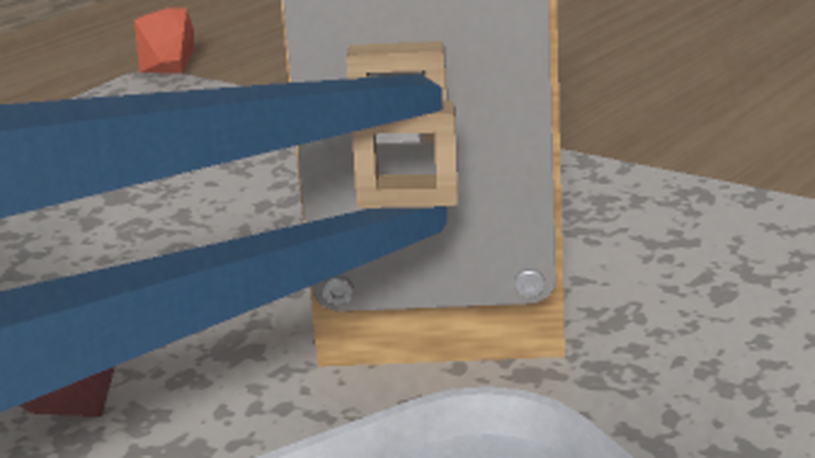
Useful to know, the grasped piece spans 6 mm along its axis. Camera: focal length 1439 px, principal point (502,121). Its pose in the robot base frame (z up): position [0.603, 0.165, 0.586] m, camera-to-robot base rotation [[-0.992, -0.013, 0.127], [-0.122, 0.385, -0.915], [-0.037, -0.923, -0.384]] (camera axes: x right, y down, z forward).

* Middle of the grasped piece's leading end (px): (406,147)
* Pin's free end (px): (394,121)
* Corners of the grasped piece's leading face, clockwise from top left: (354,102), (455,100), (458,191), (359,193)
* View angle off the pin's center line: 22.8°
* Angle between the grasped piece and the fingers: 61.7°
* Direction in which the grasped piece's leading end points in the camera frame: [-0.01, -0.39, 0.92]
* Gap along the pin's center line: 0 mm
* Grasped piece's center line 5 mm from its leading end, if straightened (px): (405,158)
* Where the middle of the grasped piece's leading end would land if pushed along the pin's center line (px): (406,146)
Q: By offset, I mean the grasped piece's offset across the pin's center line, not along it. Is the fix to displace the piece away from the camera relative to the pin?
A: No
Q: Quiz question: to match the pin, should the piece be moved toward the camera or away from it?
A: Toward it
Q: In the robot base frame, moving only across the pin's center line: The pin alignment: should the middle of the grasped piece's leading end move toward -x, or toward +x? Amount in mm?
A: 2 mm +x
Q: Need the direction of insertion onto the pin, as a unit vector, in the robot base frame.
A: [0.14, -0.99, 0.00]
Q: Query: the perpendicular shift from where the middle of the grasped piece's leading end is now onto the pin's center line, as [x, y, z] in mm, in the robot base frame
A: [1.9, 0.3, 5.2]
